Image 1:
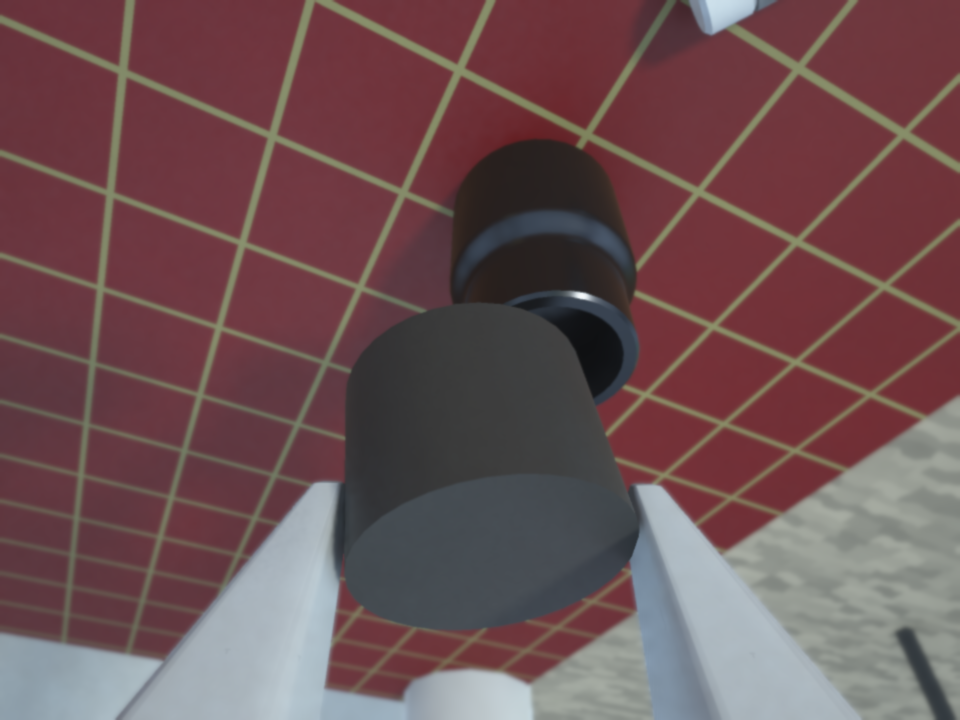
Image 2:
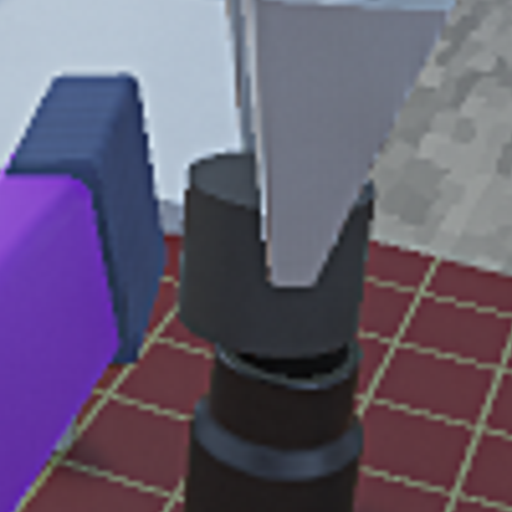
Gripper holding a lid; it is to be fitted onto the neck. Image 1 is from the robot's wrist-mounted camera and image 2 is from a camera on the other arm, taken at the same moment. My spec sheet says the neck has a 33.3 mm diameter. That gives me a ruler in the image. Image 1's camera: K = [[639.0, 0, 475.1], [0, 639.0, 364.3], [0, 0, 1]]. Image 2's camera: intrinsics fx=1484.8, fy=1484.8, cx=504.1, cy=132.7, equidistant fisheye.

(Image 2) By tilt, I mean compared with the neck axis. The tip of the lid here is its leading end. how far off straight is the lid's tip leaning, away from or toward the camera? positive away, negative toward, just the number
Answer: -8°

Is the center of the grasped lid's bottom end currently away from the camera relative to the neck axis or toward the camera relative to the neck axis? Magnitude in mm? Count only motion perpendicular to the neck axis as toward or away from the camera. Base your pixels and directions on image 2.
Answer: toward, 17.5 mm

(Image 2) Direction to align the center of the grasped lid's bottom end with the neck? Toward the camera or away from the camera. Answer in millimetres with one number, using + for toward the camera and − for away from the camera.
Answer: -17.5
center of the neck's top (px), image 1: (551, 362)
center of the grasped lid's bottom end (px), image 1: (464, 394)
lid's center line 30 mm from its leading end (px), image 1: (494, 562)
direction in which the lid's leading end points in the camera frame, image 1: [-0.14, -0.69, 0.71]
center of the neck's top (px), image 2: (288, 343)
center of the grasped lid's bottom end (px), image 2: (267, 318)
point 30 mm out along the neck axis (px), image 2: (305, 225)
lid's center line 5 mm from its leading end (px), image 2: (269, 296)
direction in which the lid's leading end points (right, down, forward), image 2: [-0.14, 0.95, 0.26]
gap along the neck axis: 16.5 mm
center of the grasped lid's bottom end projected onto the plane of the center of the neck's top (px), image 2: (259, 384)
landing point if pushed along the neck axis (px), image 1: (466, 327)
